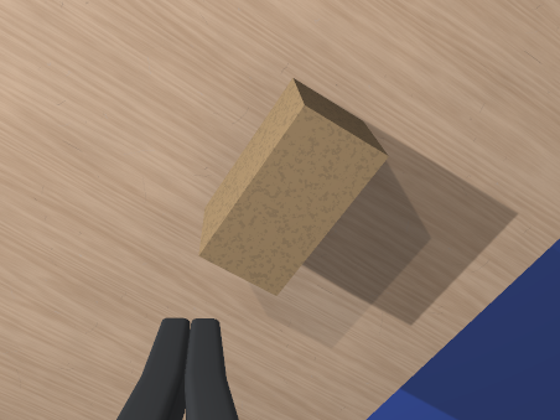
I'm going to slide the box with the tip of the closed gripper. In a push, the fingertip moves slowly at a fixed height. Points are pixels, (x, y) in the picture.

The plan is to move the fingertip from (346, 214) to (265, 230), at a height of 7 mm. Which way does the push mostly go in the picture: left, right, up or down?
left

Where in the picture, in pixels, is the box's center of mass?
(284, 185)

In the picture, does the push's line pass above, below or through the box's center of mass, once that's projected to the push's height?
Below it

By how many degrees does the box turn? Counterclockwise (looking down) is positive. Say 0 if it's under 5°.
-23
